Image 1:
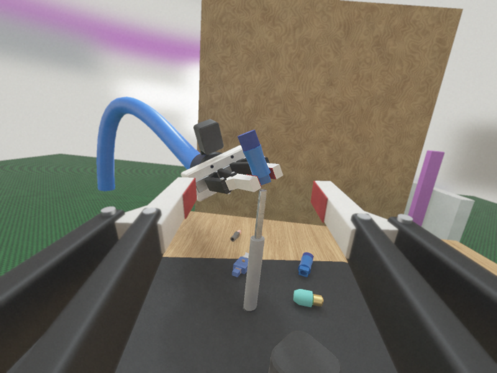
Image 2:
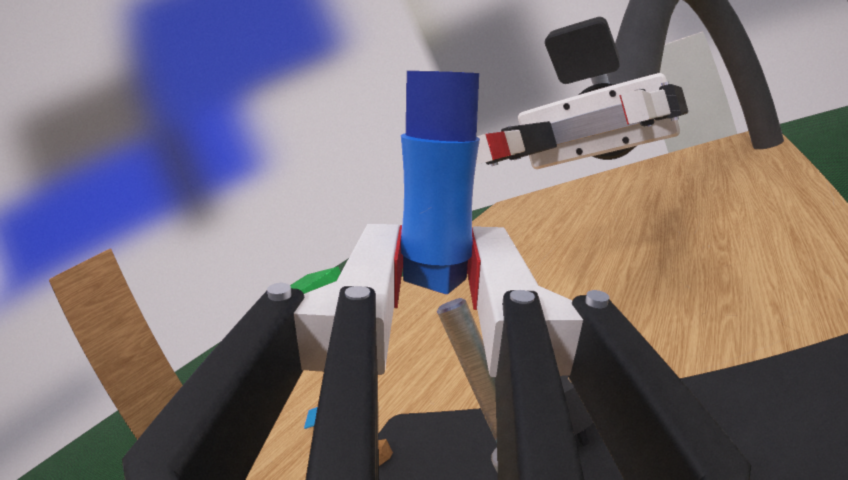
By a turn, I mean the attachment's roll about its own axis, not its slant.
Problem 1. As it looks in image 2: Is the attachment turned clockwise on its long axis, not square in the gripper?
yes

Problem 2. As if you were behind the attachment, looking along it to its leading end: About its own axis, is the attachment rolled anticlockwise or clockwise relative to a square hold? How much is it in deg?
31° clockwise

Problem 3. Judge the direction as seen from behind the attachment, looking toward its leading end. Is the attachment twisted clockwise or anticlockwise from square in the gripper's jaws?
clockwise
